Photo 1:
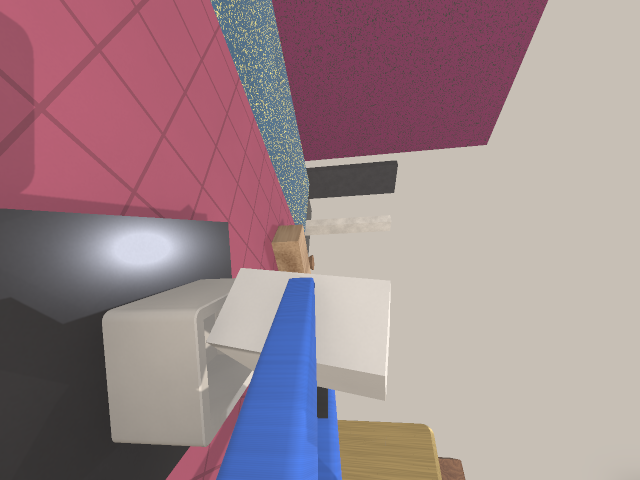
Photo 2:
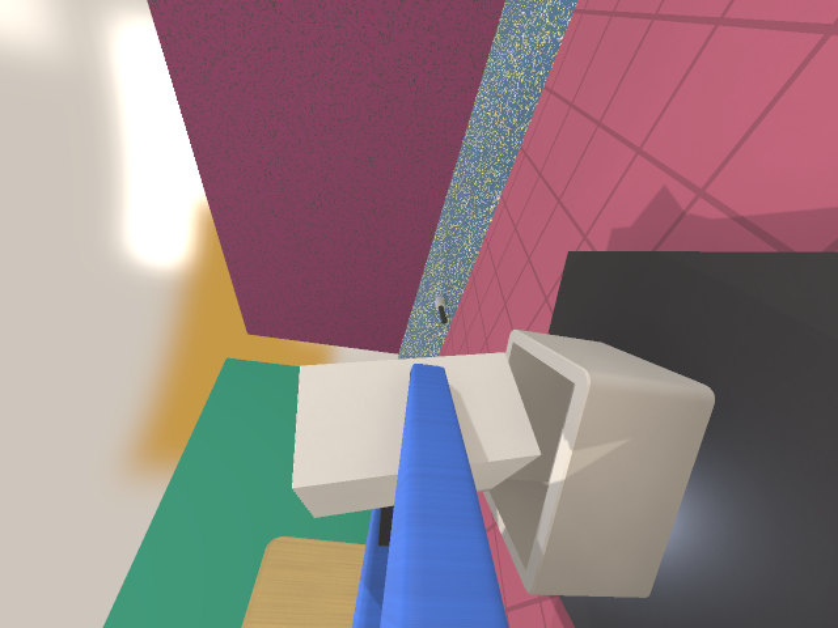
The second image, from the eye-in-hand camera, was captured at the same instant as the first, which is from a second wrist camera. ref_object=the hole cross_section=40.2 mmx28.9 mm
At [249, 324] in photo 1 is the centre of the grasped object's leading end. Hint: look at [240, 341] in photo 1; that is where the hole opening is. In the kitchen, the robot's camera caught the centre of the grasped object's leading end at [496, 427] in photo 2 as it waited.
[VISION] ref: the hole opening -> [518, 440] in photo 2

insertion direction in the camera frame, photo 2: [0.98, 0.15, 0.15]

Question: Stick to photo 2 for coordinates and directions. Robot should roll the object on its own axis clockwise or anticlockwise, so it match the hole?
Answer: anticlockwise

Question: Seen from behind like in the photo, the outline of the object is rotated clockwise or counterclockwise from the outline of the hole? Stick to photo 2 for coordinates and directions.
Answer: clockwise
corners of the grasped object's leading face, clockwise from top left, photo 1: [240, 267], [276, 313], [256, 373], [205, 342]

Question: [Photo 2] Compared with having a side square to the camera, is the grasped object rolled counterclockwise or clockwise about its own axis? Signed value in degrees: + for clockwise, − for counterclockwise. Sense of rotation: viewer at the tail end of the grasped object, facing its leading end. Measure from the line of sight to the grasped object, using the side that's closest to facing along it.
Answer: -17

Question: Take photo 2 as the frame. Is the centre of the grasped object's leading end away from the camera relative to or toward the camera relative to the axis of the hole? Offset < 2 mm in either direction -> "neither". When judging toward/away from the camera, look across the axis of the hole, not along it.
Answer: away

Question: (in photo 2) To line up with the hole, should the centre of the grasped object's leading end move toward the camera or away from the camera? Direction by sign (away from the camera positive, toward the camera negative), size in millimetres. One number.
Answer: -5.2

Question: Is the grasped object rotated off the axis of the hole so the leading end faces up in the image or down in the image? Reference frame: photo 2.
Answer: up

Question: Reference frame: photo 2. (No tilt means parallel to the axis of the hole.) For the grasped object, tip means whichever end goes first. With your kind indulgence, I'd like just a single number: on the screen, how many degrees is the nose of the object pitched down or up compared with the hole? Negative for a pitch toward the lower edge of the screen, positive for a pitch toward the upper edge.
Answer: +11°
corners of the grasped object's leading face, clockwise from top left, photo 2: [505, 352], [541, 454], [488, 491], [468, 410]
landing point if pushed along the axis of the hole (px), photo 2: [508, 428]
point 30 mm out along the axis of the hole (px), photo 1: [329, 341]

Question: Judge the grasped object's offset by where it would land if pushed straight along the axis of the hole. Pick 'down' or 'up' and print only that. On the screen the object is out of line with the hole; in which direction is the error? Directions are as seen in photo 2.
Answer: up

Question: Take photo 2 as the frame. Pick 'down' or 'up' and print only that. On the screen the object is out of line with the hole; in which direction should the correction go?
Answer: down
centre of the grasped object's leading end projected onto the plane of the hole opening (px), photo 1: [239, 324]
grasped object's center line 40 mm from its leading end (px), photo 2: [330, 445]
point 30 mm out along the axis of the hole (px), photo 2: [391, 428]

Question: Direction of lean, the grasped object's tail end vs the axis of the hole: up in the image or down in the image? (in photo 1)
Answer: down
